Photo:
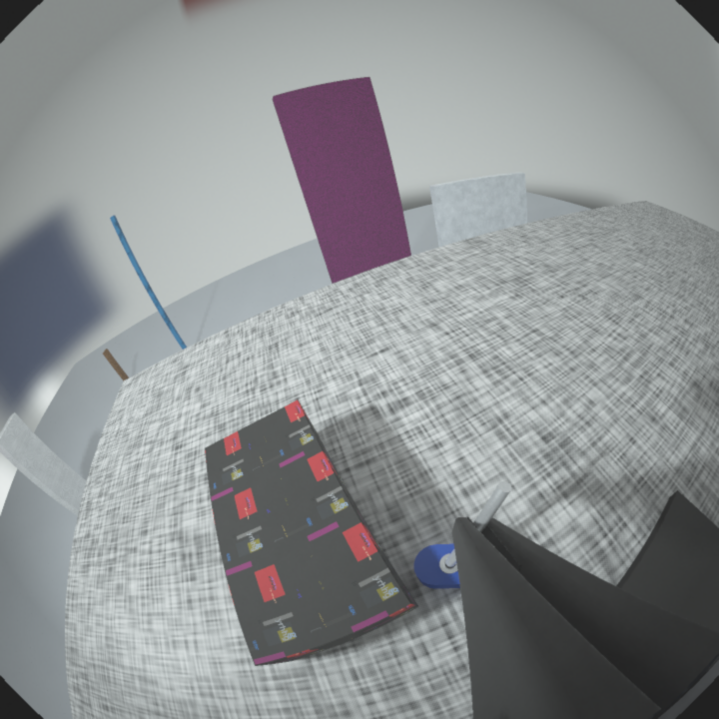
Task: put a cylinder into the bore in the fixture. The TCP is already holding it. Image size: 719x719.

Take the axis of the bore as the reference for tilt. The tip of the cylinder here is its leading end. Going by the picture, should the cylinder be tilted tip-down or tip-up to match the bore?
tip-up
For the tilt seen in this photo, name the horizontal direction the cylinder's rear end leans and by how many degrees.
Right, 20.5°
